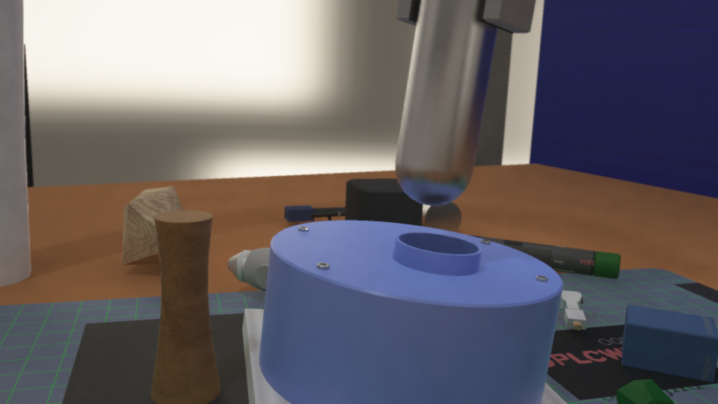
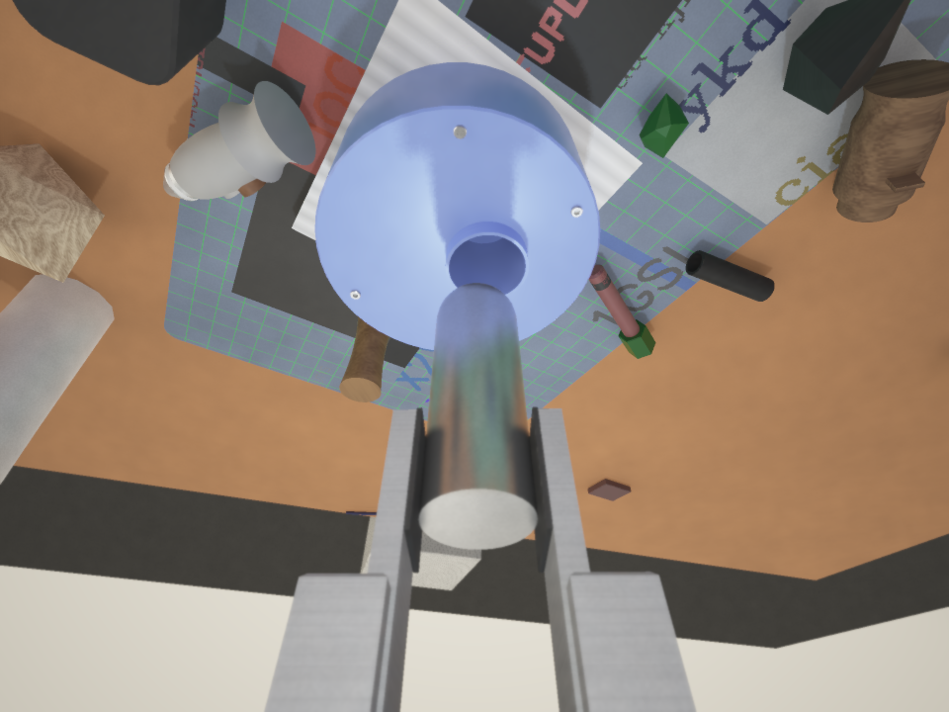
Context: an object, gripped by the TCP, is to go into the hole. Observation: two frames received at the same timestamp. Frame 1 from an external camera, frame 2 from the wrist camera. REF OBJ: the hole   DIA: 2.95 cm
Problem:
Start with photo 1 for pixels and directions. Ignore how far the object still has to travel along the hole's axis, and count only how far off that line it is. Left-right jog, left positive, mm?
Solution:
-6 mm
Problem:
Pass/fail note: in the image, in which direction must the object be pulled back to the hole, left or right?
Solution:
Right
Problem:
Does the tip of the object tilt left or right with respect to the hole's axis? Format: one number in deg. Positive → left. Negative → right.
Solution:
1.0
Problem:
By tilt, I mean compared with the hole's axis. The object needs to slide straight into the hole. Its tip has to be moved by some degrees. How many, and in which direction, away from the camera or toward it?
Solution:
3.0 degrees, away from the camera.
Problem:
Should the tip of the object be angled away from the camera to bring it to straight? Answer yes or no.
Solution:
yes
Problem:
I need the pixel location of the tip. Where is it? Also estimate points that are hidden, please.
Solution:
(427, 204)
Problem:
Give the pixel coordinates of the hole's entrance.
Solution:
(438, 243)
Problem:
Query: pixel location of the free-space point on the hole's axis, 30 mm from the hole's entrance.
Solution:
(450, 162)
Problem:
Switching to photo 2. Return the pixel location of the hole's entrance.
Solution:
(487, 268)
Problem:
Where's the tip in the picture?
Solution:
(476, 300)
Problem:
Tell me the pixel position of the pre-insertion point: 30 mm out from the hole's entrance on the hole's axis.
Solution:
(490, 321)
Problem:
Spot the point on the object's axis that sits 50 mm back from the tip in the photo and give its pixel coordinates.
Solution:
(477, 401)
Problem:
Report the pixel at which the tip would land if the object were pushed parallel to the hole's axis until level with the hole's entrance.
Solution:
(475, 277)
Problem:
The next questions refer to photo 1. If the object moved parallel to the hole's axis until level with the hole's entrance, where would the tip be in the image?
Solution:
(422, 241)
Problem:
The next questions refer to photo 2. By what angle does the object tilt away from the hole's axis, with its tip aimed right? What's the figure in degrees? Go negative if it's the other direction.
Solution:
0.7
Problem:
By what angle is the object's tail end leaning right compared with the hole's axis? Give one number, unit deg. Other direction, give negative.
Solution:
-0.7
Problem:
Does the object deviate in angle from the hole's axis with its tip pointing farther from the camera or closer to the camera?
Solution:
Farther
